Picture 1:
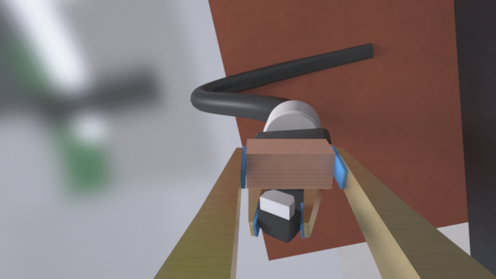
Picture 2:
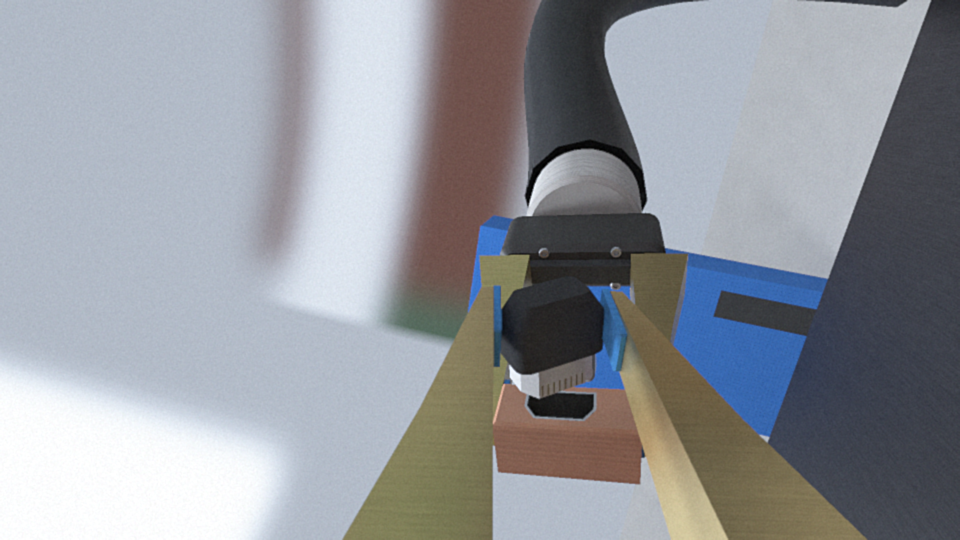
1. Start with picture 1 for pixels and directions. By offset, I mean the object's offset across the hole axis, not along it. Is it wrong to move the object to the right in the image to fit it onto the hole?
No

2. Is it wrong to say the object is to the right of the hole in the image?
Yes

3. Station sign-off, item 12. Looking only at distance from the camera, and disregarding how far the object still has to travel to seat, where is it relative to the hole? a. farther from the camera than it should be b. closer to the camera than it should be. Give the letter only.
a

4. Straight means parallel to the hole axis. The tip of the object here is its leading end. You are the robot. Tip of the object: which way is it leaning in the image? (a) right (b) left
b

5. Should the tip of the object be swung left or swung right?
It should be swung right.

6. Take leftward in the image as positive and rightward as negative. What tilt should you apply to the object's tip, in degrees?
-2°
